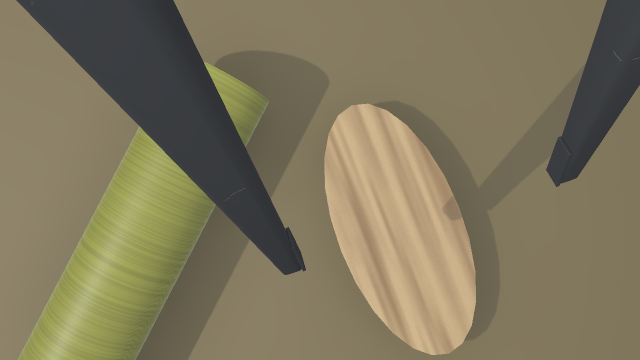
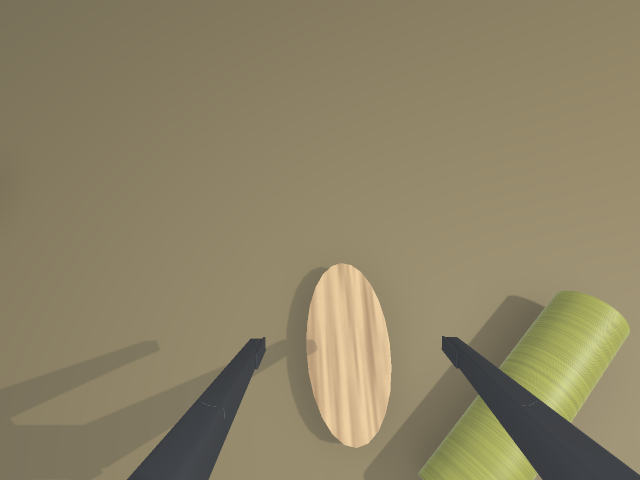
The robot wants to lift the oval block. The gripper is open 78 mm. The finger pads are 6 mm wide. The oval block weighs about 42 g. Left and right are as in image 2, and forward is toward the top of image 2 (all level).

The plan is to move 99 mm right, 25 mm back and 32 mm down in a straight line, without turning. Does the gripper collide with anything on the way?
No
